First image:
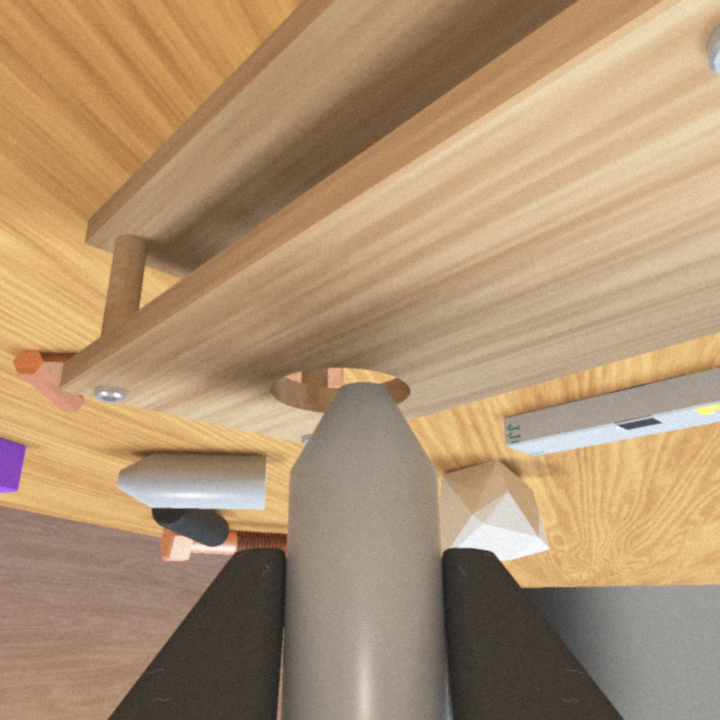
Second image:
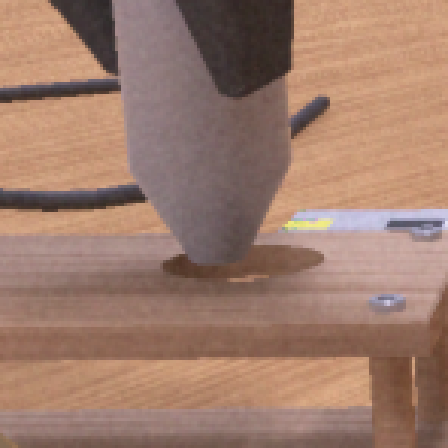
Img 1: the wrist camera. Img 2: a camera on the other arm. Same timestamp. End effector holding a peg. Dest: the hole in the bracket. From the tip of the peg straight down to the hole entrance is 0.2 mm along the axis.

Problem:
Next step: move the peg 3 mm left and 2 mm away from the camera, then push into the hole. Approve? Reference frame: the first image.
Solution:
Yes. It's already straight, so go ahead.
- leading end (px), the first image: [362, 390]
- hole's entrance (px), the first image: [340, 393]
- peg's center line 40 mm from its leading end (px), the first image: [364, 694]
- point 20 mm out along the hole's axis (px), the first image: [339, 530]
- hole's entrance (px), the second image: [243, 261]
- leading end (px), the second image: [218, 258]
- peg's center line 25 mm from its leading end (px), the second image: [202, 65]
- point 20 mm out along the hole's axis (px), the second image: [231, 107]
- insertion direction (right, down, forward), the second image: [0.01, 0.95, 0.31]
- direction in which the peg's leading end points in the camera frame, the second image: [0.01, 0.95, 0.31]
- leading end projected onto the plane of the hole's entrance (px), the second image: [218, 260]
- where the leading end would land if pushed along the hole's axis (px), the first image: [362, 389]
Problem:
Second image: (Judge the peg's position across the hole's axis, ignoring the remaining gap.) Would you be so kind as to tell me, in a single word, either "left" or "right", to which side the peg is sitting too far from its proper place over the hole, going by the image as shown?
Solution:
left
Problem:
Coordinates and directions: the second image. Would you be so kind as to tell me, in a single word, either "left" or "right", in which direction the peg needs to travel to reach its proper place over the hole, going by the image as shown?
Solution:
right
